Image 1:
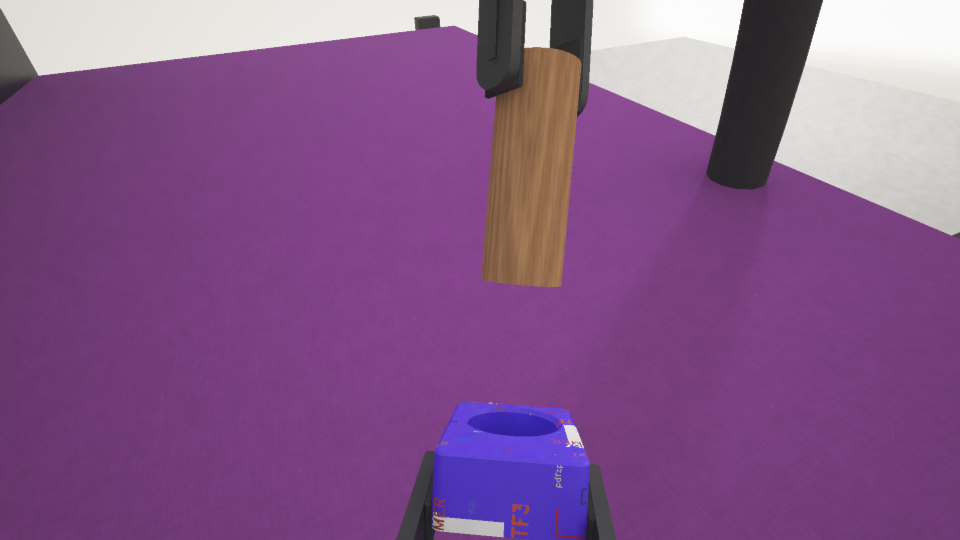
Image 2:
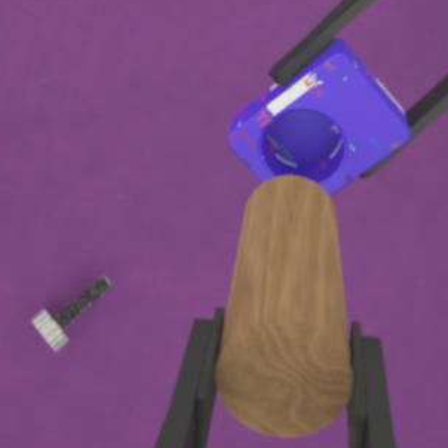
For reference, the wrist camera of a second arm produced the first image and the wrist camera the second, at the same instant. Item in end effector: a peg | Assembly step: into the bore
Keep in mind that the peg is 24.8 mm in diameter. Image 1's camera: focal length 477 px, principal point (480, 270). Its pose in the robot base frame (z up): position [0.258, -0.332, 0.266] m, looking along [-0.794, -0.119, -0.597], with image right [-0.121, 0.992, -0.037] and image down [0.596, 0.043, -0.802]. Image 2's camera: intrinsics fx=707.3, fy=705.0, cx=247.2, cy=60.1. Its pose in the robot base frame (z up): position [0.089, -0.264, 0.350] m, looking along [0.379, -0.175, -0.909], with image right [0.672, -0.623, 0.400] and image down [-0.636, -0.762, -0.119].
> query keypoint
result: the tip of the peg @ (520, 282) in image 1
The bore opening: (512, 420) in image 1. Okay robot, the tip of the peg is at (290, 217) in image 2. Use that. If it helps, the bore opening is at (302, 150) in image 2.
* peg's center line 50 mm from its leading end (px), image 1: (535, 118)
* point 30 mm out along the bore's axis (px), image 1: (517, 321)
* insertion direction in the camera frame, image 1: [-0.05, 1.00, -0.02]
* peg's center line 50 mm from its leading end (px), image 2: (285, 326)
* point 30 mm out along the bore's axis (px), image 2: (299, 194)
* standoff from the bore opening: 41.9 mm
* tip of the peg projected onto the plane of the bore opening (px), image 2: (295, 153)
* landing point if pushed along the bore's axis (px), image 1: (514, 418)
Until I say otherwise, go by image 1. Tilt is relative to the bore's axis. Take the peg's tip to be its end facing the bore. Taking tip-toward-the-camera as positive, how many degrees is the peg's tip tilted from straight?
-3.7 degrees
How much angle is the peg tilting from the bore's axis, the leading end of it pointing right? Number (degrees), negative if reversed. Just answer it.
-2.3
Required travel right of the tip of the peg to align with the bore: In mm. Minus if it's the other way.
-0.6
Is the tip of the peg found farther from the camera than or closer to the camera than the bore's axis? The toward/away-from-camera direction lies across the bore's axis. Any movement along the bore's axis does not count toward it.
farther
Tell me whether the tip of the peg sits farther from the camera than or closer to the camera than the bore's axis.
farther
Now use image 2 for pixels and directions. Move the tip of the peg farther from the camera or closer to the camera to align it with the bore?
closer
